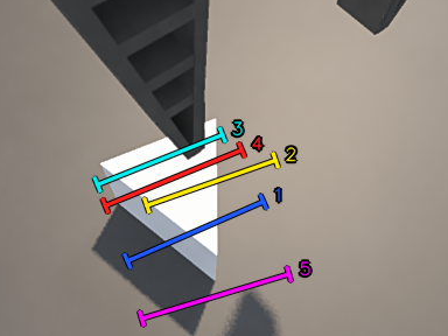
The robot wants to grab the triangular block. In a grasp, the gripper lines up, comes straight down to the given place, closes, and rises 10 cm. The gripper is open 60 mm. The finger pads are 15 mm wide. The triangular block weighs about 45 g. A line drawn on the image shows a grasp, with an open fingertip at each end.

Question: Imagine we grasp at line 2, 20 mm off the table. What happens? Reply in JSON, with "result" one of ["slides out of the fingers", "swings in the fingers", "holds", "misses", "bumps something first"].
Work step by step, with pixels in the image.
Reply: Open fingertips: (146, 205) and (275, 160)
Way in: a finger hits the triangular block at (144, 198).
Answer: {"result": "bumps something first"}
